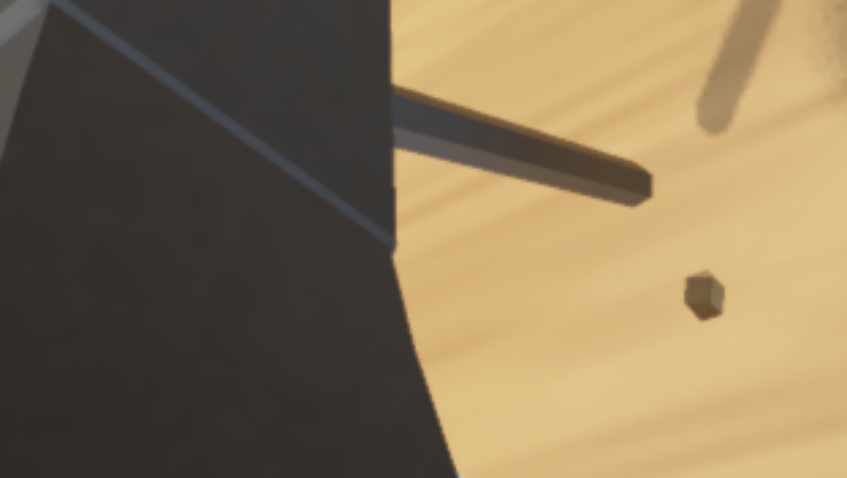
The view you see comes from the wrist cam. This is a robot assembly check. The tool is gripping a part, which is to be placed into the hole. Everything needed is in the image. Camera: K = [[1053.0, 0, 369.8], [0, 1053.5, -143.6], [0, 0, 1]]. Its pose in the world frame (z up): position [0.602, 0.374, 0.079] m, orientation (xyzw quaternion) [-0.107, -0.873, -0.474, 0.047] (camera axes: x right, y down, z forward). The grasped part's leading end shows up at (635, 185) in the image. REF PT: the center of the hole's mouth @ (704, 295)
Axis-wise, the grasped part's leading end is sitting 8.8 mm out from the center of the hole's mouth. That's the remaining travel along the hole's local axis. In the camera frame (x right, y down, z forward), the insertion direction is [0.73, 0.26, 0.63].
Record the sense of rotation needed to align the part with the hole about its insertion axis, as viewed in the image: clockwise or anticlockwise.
clockwise
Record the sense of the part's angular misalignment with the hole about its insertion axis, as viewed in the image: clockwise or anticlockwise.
anticlockwise
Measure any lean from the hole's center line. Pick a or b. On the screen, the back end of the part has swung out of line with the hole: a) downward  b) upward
b
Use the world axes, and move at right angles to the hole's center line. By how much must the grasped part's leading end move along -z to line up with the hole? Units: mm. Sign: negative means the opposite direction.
-8.5
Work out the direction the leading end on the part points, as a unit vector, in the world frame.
[-0.50, 0.86, 0.01]
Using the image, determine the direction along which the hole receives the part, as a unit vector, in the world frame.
[-0.64, 0.77, 0.00]
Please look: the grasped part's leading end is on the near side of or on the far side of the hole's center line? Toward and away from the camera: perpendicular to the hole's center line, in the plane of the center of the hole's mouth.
Far side
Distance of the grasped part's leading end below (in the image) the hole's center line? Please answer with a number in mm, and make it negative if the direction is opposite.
-8.8
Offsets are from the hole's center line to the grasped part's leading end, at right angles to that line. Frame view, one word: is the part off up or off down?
up
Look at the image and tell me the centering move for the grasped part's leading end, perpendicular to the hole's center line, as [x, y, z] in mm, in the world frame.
[1.7, 1.4, 8.5]
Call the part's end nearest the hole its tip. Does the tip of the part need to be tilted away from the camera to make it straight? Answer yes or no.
no
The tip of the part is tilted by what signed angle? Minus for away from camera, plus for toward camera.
-9°
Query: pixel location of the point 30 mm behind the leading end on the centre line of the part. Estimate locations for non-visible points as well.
(437, 128)
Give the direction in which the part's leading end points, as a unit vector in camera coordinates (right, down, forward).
[0.61, 0.35, 0.71]
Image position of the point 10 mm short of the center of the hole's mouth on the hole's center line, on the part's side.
(639, 296)
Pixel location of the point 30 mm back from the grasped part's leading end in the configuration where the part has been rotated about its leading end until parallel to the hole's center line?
(383, 158)
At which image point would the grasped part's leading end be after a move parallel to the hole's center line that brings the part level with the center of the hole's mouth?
(691, 190)
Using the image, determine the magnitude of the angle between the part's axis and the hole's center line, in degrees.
10 degrees
